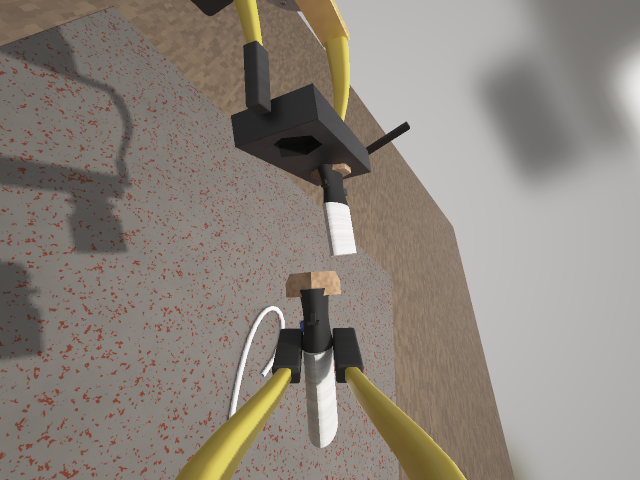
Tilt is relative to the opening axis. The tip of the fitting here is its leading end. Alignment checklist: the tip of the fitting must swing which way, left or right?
left

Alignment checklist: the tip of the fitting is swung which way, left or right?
right

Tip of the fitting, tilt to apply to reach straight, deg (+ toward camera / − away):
4°

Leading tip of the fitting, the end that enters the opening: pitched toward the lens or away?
Away

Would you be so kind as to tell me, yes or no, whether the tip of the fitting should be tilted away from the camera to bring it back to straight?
No

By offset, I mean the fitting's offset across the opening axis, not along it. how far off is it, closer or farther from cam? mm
closer, 11.5 mm

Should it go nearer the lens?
No

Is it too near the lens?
Yes
